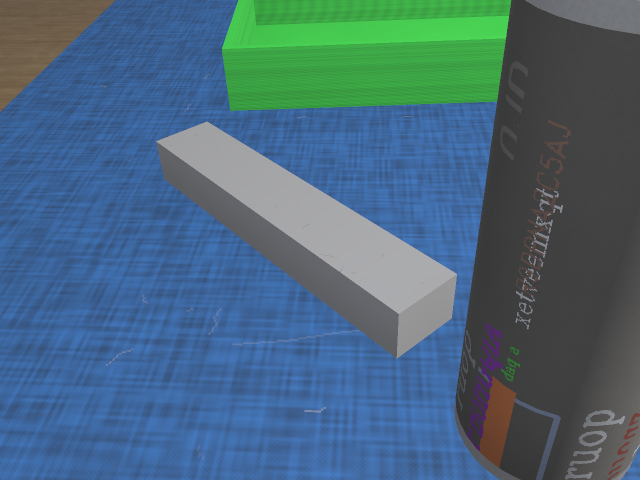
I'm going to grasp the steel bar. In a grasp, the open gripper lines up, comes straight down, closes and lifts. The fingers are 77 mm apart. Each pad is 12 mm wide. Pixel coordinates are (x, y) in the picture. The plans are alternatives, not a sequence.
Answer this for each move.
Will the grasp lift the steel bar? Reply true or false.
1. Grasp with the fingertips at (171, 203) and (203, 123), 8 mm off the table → false
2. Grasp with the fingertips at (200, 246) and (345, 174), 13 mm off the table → true
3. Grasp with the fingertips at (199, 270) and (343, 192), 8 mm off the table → true
